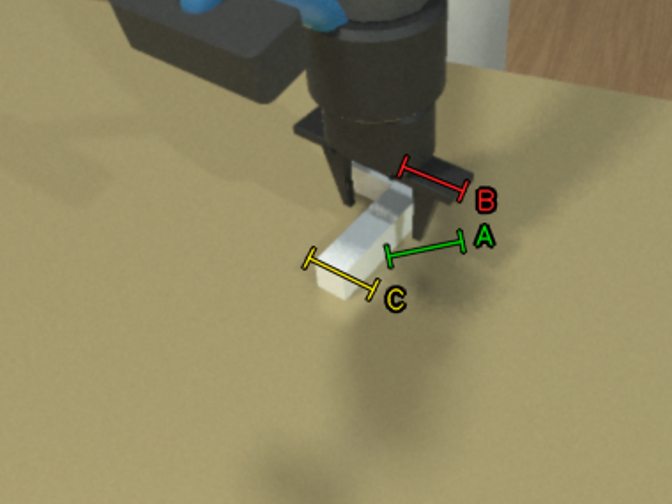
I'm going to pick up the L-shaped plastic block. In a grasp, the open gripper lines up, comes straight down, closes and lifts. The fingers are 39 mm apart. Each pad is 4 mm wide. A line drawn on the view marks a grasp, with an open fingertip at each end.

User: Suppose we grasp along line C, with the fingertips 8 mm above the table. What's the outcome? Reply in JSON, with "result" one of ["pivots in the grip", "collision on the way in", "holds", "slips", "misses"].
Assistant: {"result": "holds"}
